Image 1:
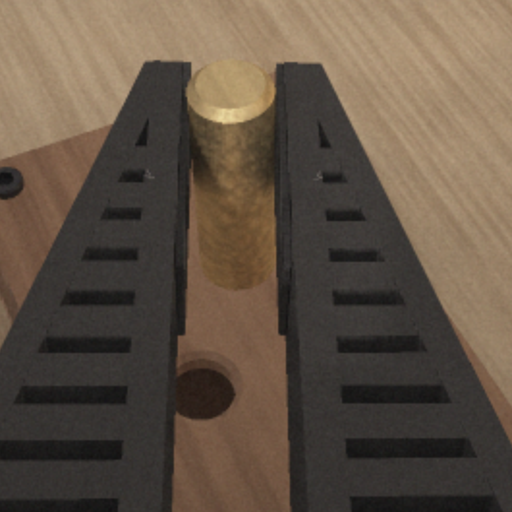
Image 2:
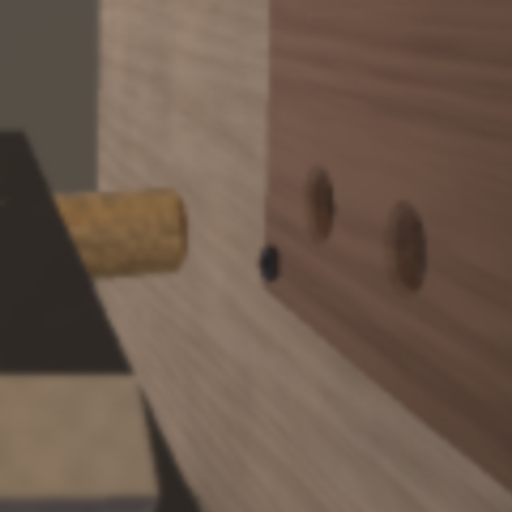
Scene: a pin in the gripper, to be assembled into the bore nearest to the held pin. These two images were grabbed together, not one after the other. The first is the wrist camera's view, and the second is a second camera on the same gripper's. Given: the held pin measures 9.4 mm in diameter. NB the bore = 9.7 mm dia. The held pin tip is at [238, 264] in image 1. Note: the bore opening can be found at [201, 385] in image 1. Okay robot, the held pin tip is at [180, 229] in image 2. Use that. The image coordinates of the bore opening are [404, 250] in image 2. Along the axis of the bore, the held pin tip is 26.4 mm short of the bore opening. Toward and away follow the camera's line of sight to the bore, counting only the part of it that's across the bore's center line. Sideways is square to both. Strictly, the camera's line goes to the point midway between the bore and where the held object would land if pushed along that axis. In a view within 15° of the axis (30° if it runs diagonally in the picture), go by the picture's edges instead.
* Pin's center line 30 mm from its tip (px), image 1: [230, 94]
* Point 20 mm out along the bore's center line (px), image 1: [200, 302]
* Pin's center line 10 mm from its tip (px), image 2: [86, 236]
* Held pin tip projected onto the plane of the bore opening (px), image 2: [409, 210]
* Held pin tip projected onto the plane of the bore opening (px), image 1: [235, 377]
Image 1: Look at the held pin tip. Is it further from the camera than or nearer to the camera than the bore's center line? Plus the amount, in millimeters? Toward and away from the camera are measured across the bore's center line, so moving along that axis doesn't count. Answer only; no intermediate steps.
Further, 1.3 mm
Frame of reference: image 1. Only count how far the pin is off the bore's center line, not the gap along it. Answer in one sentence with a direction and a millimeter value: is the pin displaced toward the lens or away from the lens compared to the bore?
It is displaced 1.3 mm away from the lens.
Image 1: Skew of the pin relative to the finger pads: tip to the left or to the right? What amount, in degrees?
Right, 2.5 degrees
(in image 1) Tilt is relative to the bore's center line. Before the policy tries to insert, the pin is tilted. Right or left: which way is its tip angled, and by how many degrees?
Right, 2.4 degrees
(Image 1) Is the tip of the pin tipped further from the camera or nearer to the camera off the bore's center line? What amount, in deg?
Nearer, 0.1 degrees
